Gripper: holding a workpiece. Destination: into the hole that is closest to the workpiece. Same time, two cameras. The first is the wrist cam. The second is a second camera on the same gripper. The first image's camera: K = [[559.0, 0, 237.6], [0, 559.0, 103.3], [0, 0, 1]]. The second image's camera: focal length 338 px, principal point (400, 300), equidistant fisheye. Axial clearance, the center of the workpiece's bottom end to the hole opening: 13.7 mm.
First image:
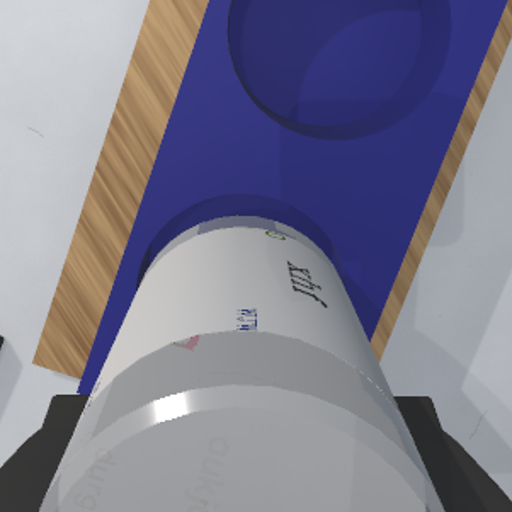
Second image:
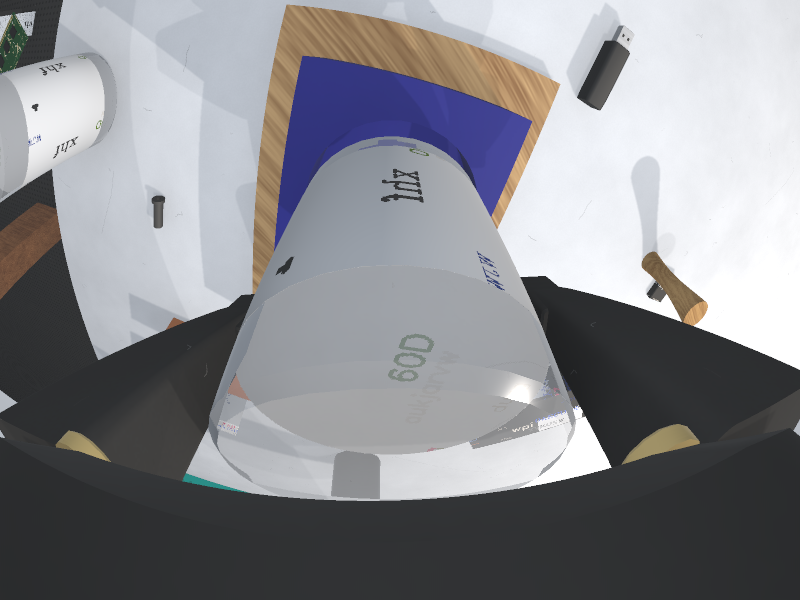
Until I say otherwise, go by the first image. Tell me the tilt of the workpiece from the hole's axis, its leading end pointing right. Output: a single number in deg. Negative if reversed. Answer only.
0

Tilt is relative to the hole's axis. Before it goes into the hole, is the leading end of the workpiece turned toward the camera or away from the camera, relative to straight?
away

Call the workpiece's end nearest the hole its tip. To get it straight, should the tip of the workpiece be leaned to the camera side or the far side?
Lean it 2° to the camera side.
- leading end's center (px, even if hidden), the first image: (241, 317)
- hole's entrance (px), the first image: (241, 296)
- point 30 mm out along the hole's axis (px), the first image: (241, 347)
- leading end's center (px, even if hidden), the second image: (391, 221)
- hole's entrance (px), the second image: (391, 205)
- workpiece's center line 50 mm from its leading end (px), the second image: (391, 321)
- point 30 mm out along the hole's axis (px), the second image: (390, 243)
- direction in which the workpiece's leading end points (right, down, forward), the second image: [-0.02, -0.67, 0.75]
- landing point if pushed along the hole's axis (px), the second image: (391, 205)
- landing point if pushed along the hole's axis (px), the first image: (241, 296)
